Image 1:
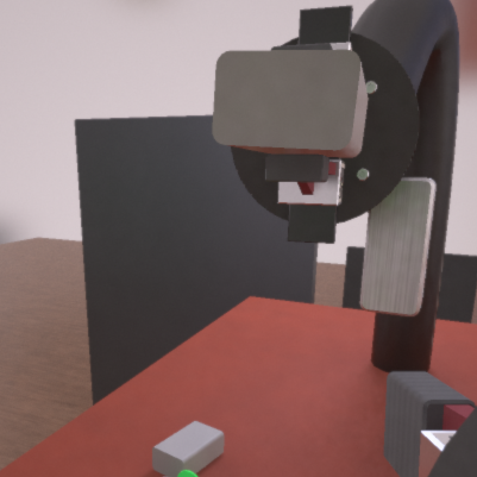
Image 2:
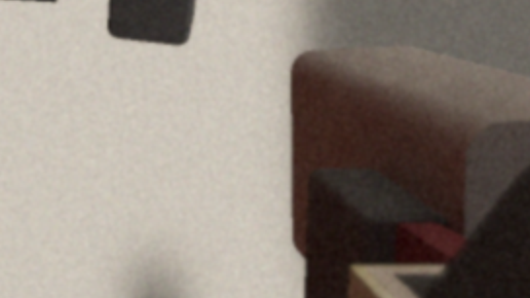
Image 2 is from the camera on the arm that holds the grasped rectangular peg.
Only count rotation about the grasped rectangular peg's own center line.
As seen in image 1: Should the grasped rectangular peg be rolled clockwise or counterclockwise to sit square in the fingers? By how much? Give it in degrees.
3° counterclockwise

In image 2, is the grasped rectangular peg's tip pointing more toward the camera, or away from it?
Away

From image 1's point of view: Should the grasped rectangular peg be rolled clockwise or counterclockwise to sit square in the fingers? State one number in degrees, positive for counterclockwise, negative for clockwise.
3

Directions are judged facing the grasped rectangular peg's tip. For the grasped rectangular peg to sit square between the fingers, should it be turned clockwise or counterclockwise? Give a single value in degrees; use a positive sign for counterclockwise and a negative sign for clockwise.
3
